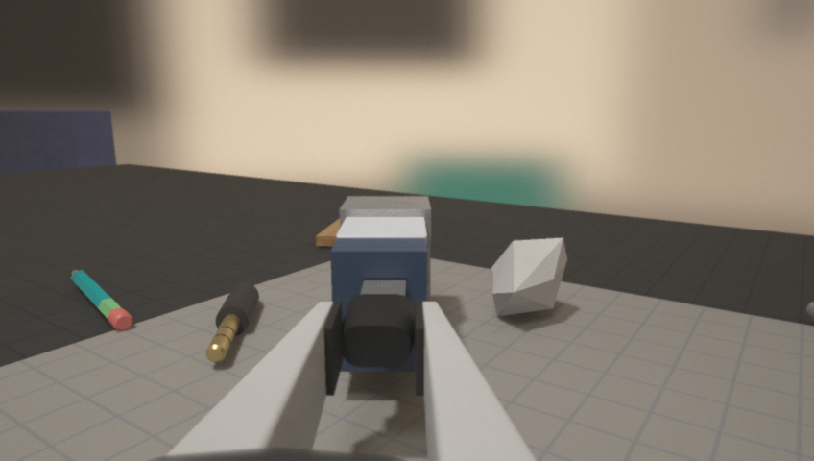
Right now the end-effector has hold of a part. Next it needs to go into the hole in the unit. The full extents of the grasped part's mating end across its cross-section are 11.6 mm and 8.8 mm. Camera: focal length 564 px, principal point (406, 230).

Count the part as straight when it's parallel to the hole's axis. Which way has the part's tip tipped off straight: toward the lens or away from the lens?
Toward the lens, by 4°.
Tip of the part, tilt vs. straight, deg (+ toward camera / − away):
4°
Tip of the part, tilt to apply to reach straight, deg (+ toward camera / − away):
-4°
